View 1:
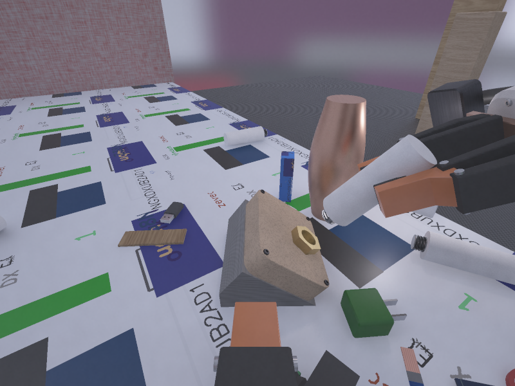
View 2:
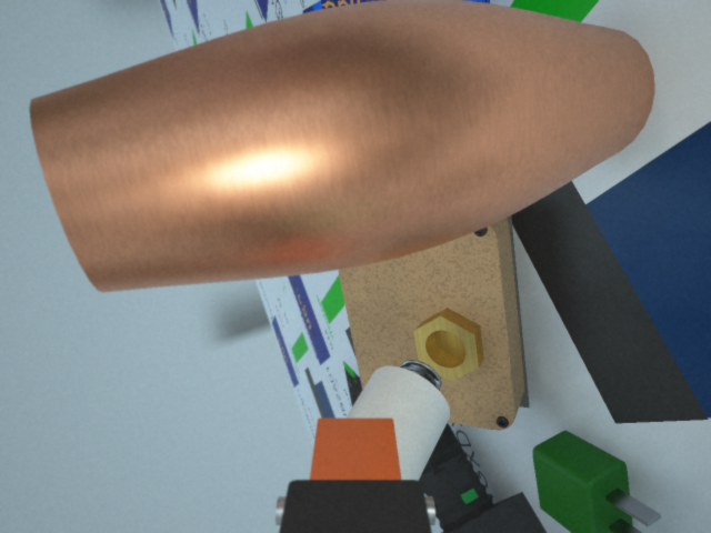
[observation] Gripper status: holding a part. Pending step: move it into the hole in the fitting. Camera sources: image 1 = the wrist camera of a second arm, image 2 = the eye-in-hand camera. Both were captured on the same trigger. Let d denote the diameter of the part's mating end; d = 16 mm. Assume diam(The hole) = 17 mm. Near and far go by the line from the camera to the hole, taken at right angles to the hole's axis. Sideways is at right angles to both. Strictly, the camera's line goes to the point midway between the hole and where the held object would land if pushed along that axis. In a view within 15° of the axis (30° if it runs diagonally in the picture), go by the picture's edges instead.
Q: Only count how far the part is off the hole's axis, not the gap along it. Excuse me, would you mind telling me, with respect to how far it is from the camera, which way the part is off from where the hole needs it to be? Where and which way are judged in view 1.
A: Too far from the camera
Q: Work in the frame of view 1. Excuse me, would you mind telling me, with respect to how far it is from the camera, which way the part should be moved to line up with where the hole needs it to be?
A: Nearer the camera
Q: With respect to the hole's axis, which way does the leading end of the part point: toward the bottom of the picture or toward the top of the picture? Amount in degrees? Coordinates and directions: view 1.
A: 5 deg up
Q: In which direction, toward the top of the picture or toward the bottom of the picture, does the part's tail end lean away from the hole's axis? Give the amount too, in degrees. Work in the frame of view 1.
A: 5 deg down
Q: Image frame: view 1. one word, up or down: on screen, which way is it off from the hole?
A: up
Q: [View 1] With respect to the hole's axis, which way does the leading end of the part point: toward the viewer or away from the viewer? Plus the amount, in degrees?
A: 16 deg away
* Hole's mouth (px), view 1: (308, 237)
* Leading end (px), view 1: (328, 216)
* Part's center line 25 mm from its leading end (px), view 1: (349, 201)
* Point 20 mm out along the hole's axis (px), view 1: (324, 223)
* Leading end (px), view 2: (421, 374)
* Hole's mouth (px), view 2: (445, 349)
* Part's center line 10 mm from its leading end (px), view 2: (409, 396)
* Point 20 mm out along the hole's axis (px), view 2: (427, 374)
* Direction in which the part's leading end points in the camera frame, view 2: [0.50, -0.57, 0.66]
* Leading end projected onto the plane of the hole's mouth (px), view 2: (445, 341)
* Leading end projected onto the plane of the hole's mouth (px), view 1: (308, 234)
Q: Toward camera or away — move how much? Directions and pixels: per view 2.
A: 3 mm away from the camera.
